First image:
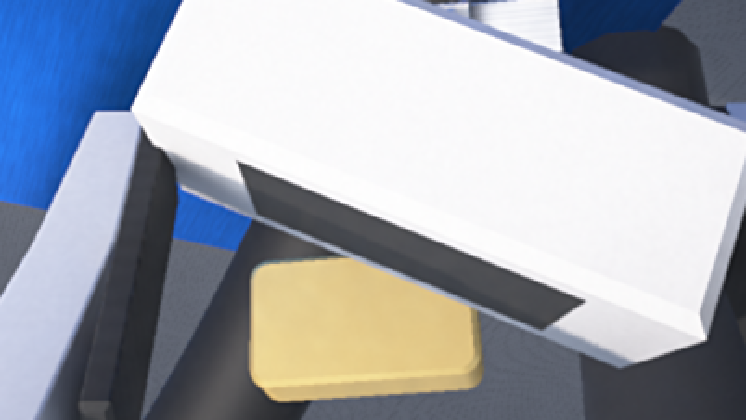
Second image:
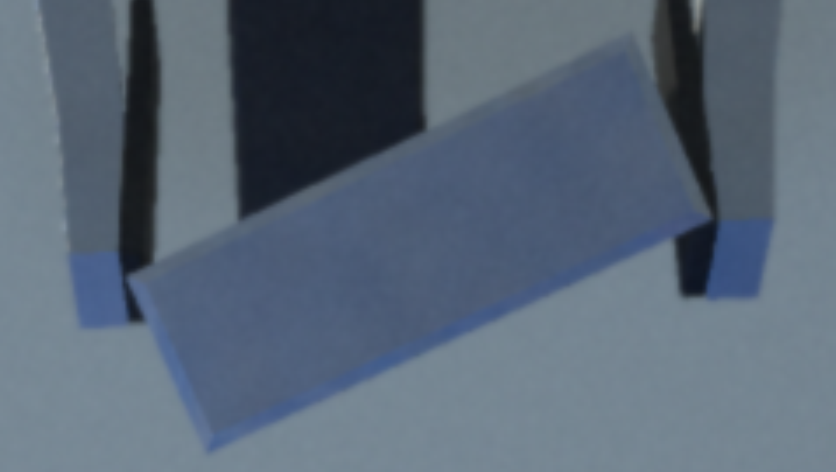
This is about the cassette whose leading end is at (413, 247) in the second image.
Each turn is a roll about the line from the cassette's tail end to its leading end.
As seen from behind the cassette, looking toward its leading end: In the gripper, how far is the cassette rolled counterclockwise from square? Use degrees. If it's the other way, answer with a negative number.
-23
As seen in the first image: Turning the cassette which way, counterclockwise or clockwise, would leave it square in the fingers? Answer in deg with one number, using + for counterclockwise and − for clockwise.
23
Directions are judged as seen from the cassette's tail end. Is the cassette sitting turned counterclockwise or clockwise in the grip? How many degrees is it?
Clockwise, 23°
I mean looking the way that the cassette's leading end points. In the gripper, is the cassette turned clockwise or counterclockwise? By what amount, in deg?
Clockwise, 23°
